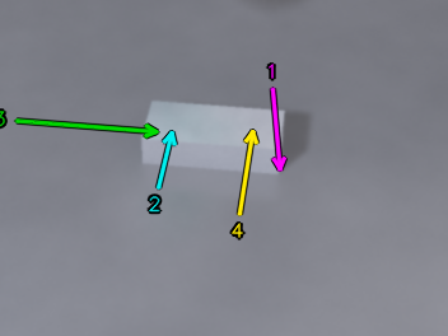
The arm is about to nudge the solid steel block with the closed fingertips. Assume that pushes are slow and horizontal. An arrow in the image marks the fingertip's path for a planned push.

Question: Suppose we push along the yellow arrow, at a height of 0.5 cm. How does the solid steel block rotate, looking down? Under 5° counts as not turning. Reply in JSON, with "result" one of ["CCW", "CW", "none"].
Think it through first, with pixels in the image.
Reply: The push goes from (239, 213) to (252, 131).
In the image, it goes mostly up.
The center of mass is at (214, 136).
The push's line passes right of the center of mass.
Pushing up, right of the center of mass, turns it counterclockwise.
Answer: {"result": "CCW"}
